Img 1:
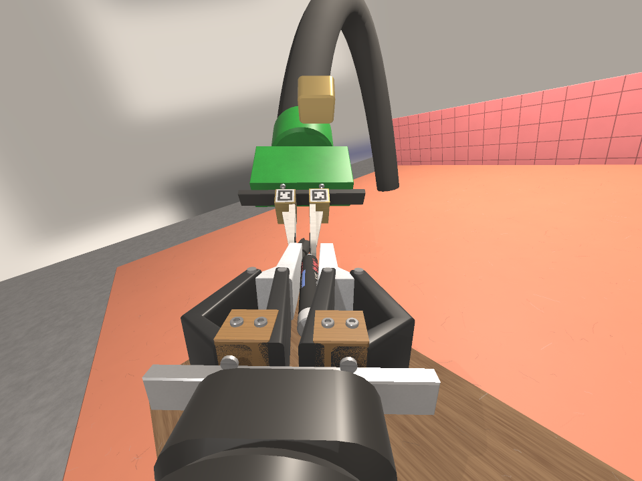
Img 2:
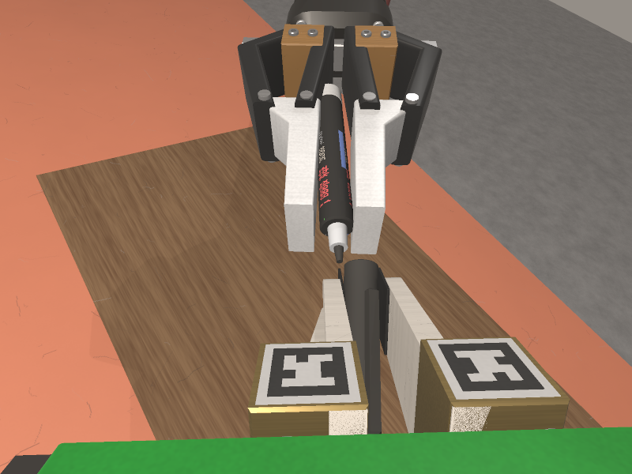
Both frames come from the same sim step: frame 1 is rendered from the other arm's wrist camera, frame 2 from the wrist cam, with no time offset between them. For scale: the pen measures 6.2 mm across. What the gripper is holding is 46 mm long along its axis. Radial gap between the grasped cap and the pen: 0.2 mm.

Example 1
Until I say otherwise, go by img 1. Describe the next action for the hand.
Swing the grasped cap's tail end 5° to the left and 11° nearer to the camera, pivoting on its leading end. Shift the grasped cap 6 mm to the right and 1 mm nearer to the camera. Then push it straight on.
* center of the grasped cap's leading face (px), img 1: (300, 255)
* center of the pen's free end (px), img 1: (309, 254)
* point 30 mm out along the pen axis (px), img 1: (309, 241)
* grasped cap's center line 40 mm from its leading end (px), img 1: (305, 246)
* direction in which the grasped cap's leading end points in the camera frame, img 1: [-0.02, 0.14, -0.99]
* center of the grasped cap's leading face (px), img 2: (361, 265)
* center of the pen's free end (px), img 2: (339, 261)
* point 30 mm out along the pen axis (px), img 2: (346, 361)
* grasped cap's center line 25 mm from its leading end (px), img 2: (361, 351)
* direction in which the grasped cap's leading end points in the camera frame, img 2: [0.05, -0.90, 0.44]
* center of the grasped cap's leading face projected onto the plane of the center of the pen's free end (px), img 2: (360, 262)
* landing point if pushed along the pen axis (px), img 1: (300, 255)
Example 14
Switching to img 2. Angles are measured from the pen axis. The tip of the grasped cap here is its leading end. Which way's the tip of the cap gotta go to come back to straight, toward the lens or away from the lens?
Away
